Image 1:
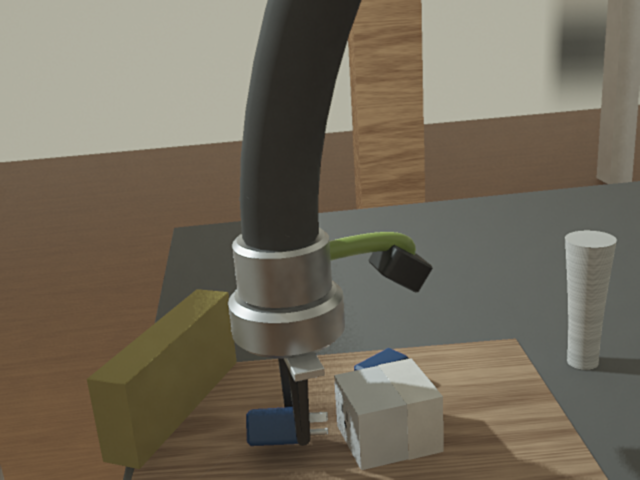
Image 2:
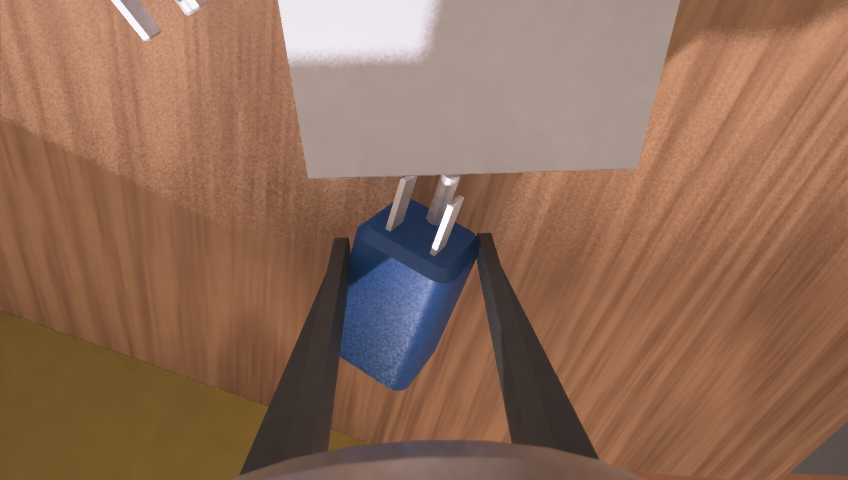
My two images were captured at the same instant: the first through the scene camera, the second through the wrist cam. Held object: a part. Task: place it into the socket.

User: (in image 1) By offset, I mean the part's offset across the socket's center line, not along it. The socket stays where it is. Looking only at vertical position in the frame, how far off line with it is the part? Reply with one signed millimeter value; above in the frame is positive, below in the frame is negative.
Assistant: -1.2 mm
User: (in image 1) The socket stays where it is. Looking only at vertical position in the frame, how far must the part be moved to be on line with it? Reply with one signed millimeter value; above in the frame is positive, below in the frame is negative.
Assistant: +1.2 mm
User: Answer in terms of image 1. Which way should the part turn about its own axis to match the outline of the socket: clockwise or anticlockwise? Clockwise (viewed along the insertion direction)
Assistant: Clockwise
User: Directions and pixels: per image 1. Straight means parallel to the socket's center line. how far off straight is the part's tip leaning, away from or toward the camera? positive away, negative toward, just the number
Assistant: -15°
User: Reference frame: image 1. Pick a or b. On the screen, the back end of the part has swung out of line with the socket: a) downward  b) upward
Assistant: b
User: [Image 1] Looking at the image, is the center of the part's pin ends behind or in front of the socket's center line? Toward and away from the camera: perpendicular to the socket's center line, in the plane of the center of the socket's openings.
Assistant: In front
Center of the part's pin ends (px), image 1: [327, 423]
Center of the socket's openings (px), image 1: [344, 418]
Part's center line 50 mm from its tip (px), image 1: [262, 426]
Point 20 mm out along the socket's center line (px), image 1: [319, 423]
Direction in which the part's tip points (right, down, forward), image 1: [1.00, -0.06, -0.05]
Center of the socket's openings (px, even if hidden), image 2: [434, 123]
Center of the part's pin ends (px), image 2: [442, 180]
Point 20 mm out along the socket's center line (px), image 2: [434, 200]
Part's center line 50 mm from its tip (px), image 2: [390, 324]
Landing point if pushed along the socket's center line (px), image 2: [442, 123]
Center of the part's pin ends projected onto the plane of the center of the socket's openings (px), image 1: [345, 419]
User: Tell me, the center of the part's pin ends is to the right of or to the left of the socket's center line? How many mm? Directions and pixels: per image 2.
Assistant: Right, 1.9 mm
